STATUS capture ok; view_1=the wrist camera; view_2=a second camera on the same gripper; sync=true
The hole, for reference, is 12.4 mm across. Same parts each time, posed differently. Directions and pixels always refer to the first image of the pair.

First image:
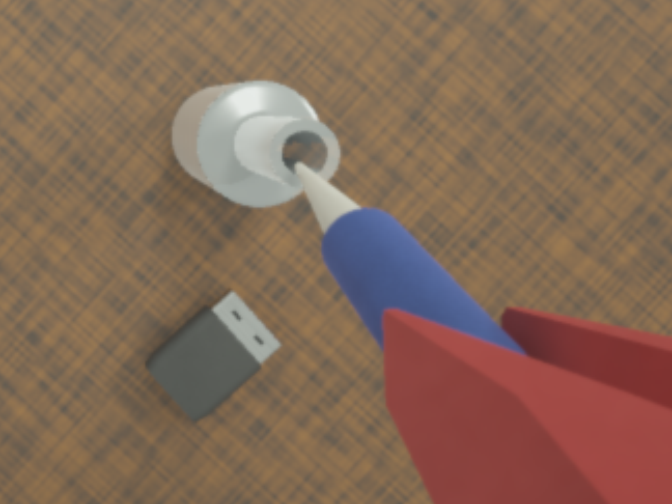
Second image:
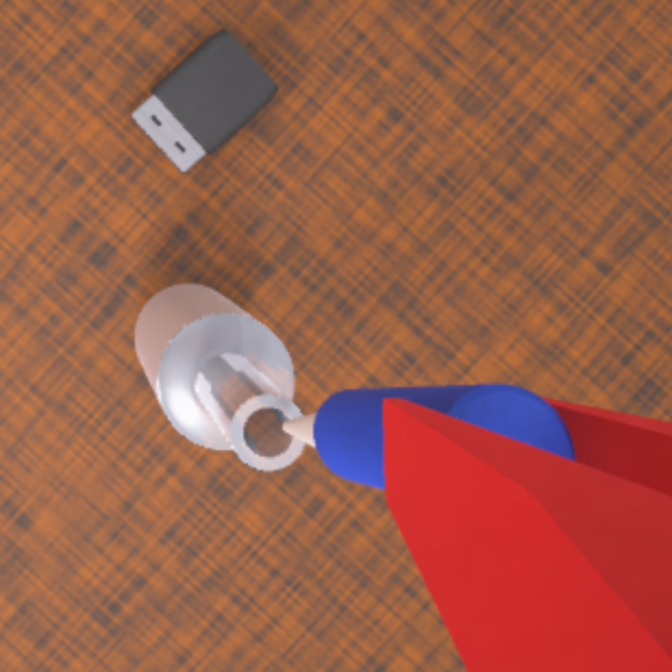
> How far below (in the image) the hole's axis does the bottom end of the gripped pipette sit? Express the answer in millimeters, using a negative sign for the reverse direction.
4

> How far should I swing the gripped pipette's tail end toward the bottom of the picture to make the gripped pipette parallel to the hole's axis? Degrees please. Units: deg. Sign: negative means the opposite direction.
-14.4
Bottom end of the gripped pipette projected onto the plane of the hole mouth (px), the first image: (293, 165)

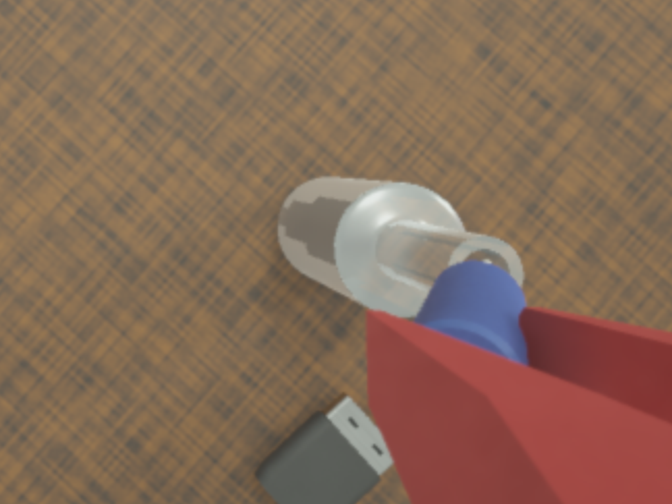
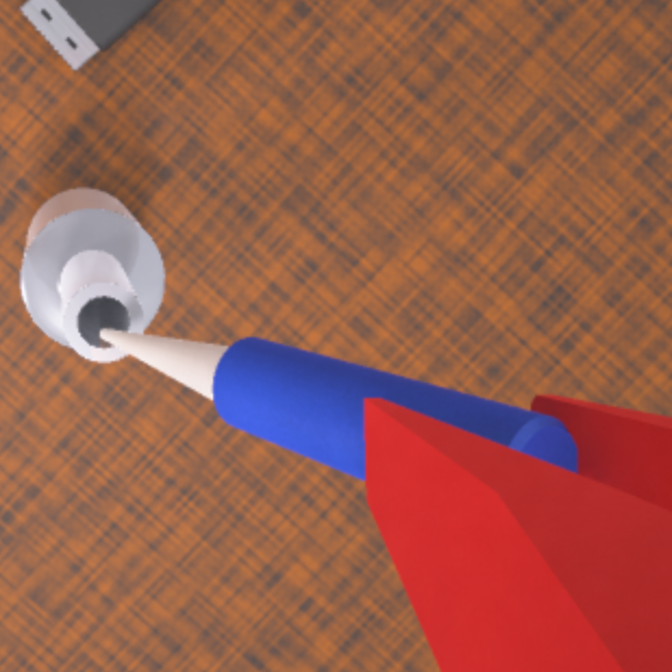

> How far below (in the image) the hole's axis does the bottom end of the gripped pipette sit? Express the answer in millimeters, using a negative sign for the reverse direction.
-2

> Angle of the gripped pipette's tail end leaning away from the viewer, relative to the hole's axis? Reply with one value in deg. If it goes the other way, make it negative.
-27.7

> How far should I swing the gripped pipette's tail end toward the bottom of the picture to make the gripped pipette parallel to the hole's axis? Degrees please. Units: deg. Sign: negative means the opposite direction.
-9.6
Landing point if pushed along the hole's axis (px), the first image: (484, 264)
